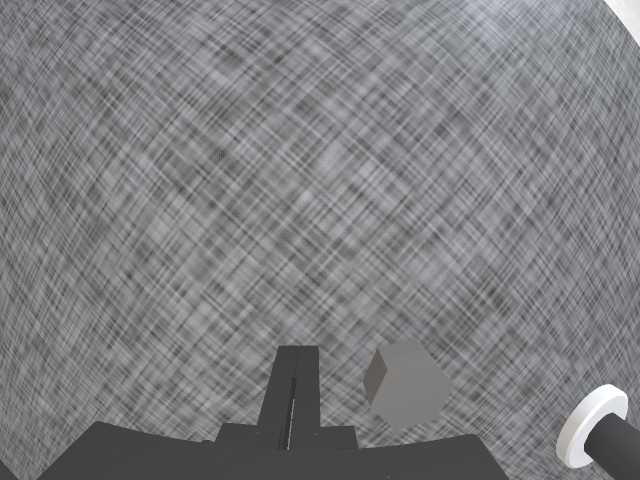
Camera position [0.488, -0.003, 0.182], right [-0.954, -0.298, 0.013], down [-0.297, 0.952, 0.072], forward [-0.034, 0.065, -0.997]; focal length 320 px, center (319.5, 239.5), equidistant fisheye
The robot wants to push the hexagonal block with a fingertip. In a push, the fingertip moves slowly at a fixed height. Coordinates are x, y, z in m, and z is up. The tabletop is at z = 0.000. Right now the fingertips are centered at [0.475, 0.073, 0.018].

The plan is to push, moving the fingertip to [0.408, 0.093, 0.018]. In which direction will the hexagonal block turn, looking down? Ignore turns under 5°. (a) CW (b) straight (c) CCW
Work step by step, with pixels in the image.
The push goes from [298, 355] to [395, 408].
In the image, it goes mostly right.
The center of mass is at [406, 383].
The push's line passes below the center of mass.
Pushing right, below the center of mass, turns it counterclockwise.
Answer: c

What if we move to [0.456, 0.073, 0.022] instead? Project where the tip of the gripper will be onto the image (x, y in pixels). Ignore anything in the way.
[331, 367]

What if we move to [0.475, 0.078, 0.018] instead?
[296, 363]

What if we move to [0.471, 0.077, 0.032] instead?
[301, 376]
